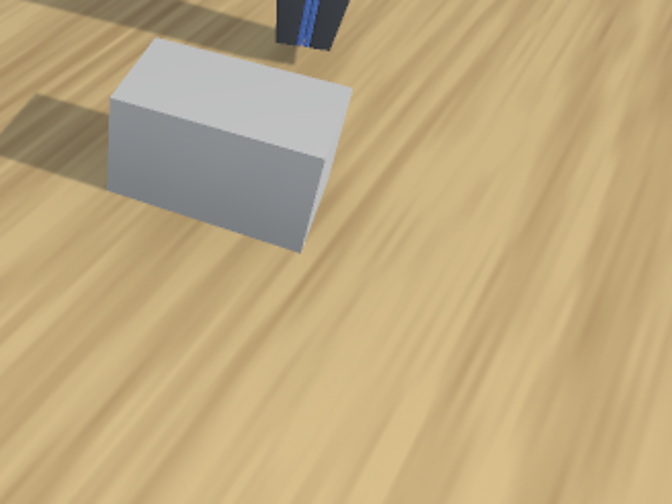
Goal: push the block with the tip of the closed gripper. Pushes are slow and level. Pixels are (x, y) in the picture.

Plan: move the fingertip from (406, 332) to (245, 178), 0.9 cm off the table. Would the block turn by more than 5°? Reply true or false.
true
